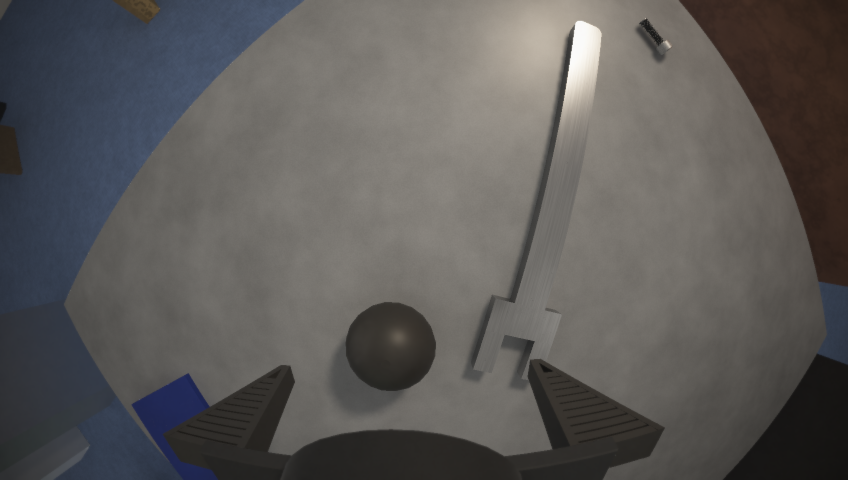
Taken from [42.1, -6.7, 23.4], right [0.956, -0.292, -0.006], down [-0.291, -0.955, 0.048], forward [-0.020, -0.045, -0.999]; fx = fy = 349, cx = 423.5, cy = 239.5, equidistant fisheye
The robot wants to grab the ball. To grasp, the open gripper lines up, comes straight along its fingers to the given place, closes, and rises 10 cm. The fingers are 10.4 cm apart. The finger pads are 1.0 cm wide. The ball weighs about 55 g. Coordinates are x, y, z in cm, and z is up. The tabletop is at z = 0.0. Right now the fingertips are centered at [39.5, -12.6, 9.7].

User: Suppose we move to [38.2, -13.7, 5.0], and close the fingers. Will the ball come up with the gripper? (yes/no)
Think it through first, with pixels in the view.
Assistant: Open fingertips: [308, 363] and [488, 360]
Their height above the table: 5.0 cm
Way in: clear.
The fingers overlap it by 0.5 cm from their tips.
They meet a corner or a slope.
That's too steep for friction to hold.
Answer: no

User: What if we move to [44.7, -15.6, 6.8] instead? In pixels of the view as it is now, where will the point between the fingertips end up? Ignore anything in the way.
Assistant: [523, 373]

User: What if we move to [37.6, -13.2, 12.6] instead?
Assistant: [357, 432]

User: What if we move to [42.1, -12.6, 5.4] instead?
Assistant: [457, 329]

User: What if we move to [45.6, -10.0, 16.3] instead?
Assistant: [612, 316]
